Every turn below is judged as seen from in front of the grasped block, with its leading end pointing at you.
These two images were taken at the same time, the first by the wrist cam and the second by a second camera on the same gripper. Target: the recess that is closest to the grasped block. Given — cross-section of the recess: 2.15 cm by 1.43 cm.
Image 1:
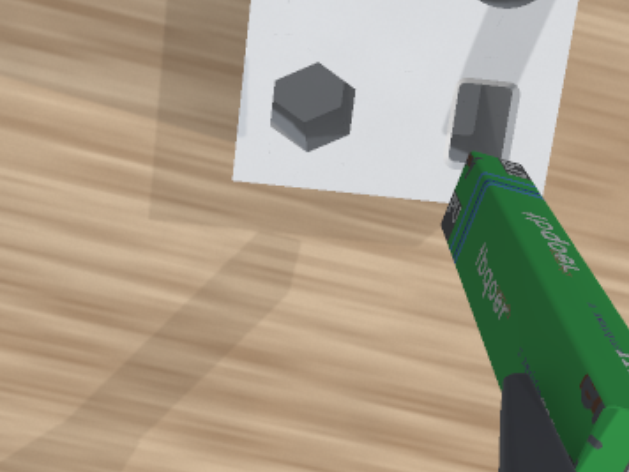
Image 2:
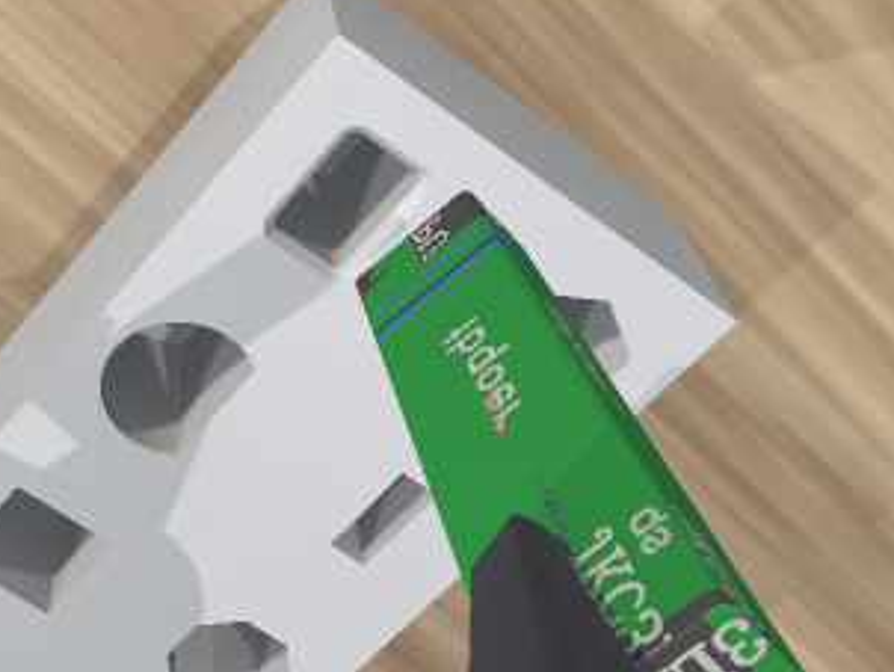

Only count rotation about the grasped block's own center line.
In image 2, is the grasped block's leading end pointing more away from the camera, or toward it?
Away
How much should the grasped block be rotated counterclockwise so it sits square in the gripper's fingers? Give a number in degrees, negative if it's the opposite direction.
-17.0
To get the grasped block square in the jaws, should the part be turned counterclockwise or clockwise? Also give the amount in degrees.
Clockwise, 17.0°
